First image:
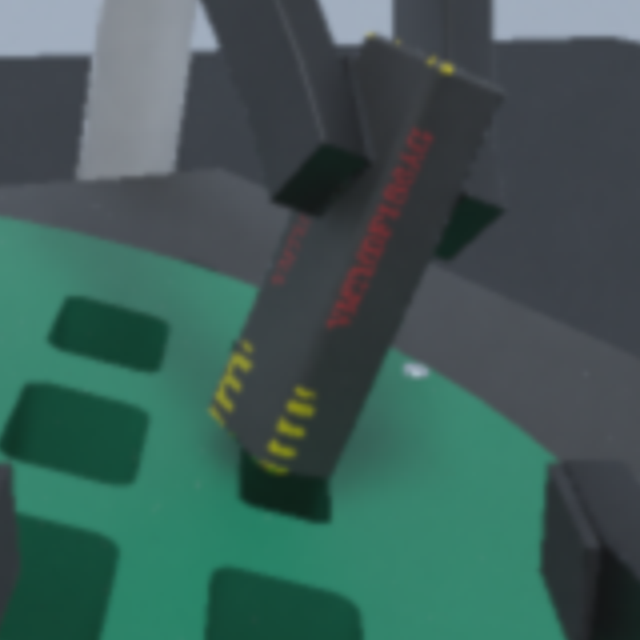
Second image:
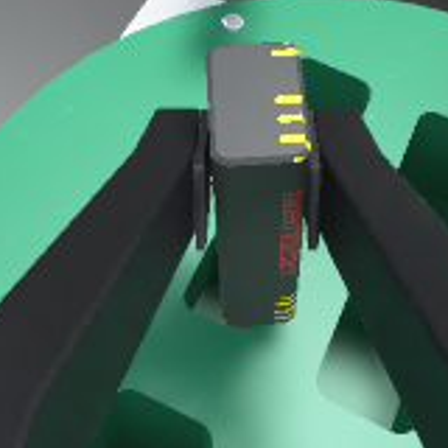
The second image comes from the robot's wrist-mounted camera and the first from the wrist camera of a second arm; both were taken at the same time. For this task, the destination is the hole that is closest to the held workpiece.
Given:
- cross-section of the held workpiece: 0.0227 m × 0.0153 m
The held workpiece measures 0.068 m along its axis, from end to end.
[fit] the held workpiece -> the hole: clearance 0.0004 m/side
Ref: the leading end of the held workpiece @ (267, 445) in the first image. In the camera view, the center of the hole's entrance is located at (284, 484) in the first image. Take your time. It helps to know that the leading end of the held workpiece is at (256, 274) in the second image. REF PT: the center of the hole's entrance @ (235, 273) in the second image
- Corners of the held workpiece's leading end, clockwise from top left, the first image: (207, 410), (272, 423), (330, 481), (263, 469)
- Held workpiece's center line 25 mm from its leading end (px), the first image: (326, 310)
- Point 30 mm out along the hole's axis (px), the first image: (336, 322)
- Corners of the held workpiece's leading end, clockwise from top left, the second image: (221, 232), (283, 227), (292, 320), (226, 325)
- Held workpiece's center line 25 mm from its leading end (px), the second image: (256, 222)
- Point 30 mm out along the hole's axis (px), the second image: (253, 207)
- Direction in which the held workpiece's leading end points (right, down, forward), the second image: [0.00, 0.60, 0.80]
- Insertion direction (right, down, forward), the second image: [-0.14, 0.62, 0.77]
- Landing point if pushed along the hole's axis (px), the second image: (252, 286)
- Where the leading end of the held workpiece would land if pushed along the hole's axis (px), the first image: (258, 475)

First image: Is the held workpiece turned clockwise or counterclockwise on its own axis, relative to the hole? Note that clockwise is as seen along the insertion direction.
Counterclockwise

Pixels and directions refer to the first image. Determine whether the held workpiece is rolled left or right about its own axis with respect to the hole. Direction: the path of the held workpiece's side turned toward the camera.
Right

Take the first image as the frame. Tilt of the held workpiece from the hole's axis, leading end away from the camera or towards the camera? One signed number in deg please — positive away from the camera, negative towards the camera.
-6

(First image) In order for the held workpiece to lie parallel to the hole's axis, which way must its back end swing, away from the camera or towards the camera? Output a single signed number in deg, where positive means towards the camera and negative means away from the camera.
+6

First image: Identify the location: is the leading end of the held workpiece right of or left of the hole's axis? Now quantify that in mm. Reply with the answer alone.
5 mm left

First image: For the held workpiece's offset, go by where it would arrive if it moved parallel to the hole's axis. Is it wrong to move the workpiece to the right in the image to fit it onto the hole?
No

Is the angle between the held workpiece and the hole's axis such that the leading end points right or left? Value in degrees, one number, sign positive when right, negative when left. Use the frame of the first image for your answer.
-6

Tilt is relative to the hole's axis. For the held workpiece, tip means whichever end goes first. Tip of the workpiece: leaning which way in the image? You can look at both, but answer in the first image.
Left

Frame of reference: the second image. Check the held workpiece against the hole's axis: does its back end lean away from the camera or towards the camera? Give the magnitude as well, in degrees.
4° towards

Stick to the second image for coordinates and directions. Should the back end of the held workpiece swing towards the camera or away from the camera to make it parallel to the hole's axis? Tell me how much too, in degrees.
4° away
